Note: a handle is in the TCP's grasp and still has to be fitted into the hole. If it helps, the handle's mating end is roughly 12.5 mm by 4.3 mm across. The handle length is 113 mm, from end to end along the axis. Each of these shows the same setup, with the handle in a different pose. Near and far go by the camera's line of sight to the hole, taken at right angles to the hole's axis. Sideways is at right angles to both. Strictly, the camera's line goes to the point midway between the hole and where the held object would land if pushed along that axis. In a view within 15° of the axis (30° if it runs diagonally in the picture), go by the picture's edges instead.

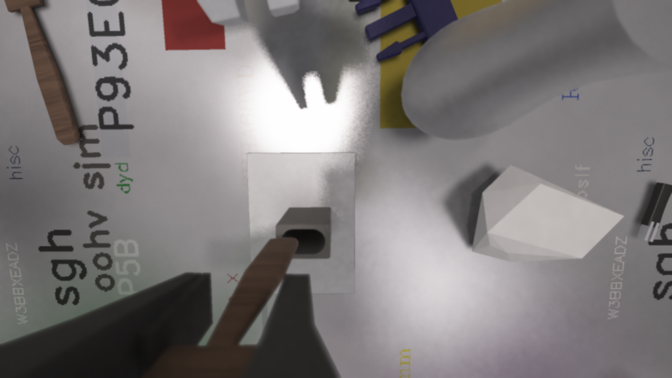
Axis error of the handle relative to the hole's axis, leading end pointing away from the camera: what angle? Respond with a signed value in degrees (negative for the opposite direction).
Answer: 1
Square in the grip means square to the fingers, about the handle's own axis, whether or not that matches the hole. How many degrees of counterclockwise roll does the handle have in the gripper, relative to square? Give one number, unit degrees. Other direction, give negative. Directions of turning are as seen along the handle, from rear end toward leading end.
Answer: 3
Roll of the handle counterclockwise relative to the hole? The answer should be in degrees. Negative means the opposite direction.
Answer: 2
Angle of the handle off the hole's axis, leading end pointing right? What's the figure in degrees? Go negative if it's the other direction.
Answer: 1
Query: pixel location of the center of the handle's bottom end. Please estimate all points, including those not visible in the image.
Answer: x=284, y=240
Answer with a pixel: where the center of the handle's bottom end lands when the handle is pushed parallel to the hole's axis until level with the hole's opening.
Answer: x=287, y=235

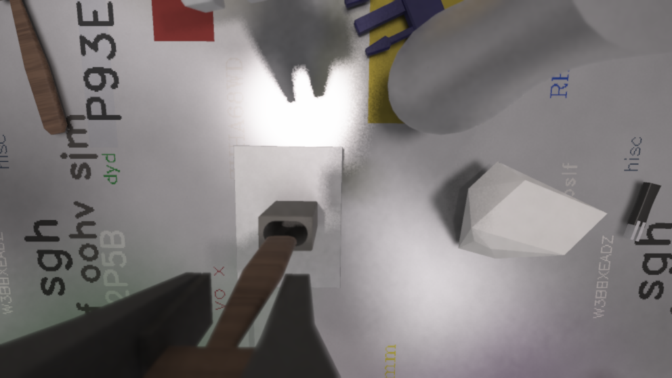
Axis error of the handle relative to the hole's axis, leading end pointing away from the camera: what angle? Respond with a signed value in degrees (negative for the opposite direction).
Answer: 0
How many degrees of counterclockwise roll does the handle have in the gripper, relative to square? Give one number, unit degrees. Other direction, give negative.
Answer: 0
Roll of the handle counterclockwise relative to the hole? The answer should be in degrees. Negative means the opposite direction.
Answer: 0
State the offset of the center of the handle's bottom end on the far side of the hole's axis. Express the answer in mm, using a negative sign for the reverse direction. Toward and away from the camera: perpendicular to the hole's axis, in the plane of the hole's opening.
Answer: 0.0
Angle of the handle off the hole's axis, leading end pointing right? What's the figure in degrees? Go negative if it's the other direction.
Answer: 0
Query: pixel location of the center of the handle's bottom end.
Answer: x=282, y=238
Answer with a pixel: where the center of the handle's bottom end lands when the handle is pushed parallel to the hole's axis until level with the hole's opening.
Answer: x=285, y=233

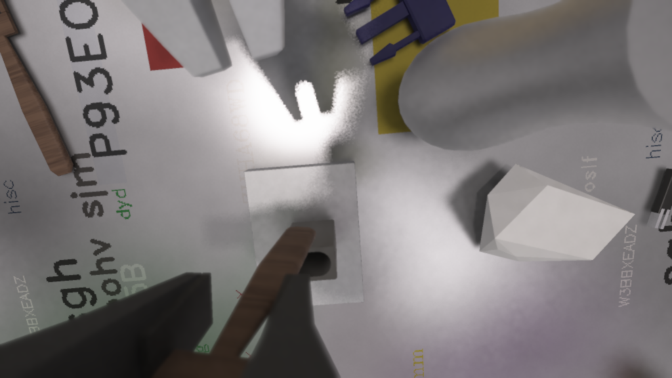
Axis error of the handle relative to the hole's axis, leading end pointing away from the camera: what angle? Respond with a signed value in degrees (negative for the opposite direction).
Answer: -2
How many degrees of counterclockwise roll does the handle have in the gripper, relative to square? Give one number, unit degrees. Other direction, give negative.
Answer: -2
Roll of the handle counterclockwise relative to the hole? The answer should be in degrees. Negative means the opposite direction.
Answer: -7
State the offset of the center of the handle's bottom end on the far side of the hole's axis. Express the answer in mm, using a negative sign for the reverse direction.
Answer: -16.6
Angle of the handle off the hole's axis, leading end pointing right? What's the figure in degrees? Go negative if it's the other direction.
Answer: 6
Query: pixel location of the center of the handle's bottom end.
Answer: x=302, y=229
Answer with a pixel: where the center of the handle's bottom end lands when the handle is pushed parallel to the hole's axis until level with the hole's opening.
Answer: x=303, y=226

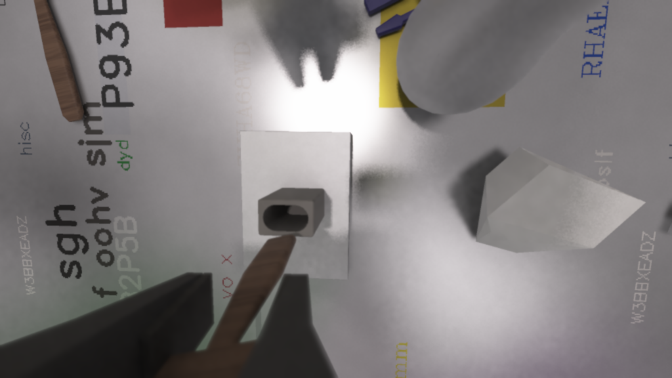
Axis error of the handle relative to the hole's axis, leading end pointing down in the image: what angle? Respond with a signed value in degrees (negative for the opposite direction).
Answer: 0
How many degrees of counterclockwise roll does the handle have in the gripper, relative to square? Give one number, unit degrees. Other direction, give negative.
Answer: 12
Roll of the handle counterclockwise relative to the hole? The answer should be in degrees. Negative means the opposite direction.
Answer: 12
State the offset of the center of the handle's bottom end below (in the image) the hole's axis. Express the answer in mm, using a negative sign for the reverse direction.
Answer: 7.9
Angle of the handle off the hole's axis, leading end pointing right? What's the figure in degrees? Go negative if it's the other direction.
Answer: -5
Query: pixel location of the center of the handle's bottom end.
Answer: x=282, y=238
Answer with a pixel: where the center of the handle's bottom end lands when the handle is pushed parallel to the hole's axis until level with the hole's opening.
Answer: x=284, y=236

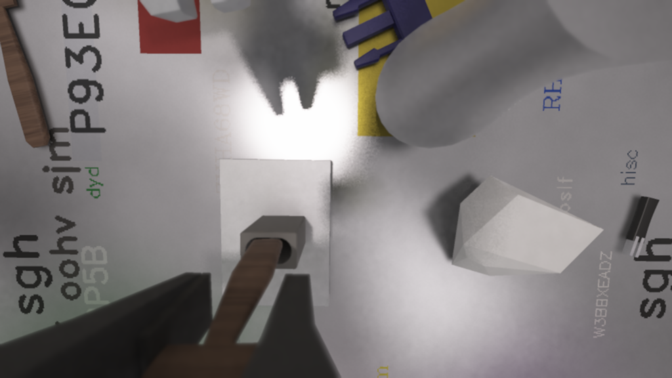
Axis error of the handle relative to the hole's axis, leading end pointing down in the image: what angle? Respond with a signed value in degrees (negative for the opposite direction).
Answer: -1
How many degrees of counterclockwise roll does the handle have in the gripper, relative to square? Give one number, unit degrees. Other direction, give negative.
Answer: 0
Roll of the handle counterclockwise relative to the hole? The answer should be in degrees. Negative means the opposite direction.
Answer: 0
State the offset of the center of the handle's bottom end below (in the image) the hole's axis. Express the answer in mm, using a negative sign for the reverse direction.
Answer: -4.3
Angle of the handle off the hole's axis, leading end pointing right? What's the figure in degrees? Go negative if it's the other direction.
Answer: -4
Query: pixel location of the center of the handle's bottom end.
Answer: x=268, y=242
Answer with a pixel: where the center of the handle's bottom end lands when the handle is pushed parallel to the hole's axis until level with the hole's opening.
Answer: x=269, y=241

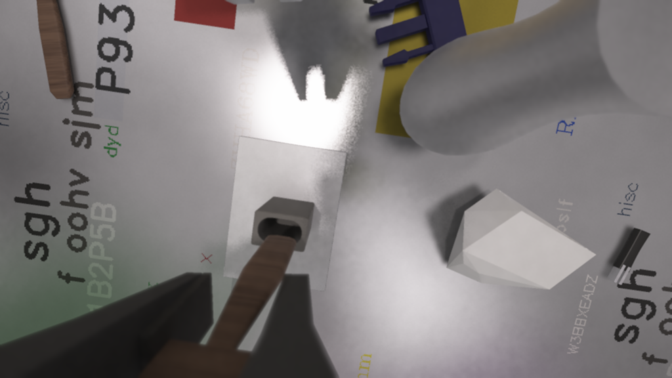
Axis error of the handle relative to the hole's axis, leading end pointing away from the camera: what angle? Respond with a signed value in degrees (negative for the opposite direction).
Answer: 0
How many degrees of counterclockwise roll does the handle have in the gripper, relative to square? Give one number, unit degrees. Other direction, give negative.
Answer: -8
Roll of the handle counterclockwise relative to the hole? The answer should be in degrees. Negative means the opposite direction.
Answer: 0
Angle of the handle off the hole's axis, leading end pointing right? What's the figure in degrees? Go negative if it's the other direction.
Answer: 0
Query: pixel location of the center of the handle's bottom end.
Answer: x=282, y=239
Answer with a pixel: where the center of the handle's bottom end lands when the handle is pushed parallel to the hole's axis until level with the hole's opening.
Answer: x=285, y=233

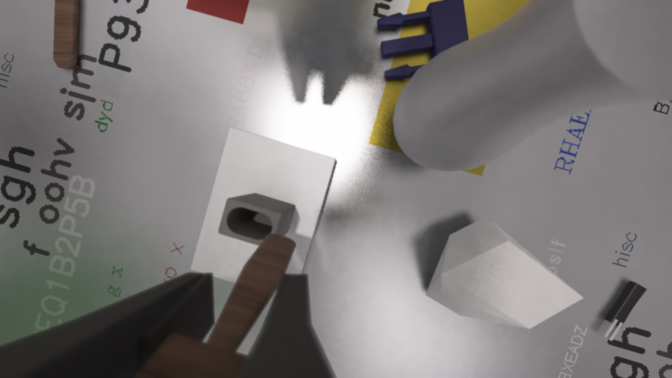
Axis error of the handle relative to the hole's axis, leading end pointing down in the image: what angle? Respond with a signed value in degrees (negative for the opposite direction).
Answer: -5
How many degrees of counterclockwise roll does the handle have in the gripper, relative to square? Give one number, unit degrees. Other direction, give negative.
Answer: -18
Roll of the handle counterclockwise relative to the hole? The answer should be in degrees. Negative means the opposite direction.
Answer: -2
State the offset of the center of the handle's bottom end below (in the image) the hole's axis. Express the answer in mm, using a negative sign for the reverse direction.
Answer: 6.2
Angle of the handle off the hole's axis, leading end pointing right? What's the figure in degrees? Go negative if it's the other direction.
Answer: -2
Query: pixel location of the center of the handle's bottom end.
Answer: x=282, y=238
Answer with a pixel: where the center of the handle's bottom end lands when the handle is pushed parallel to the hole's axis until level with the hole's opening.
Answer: x=282, y=238

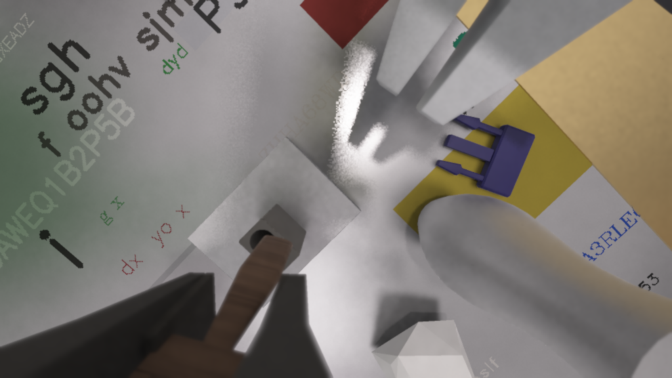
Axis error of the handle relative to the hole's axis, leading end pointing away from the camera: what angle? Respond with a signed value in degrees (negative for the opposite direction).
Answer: 0
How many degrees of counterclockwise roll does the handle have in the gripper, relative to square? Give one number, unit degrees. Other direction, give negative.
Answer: -15
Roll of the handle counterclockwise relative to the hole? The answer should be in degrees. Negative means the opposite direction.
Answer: 29
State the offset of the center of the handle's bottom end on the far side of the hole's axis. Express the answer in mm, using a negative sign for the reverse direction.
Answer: -8.8
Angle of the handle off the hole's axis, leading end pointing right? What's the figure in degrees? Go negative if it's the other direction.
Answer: 0
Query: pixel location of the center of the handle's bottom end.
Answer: x=279, y=240
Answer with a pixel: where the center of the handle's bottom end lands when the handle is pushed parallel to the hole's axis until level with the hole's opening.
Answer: x=282, y=234
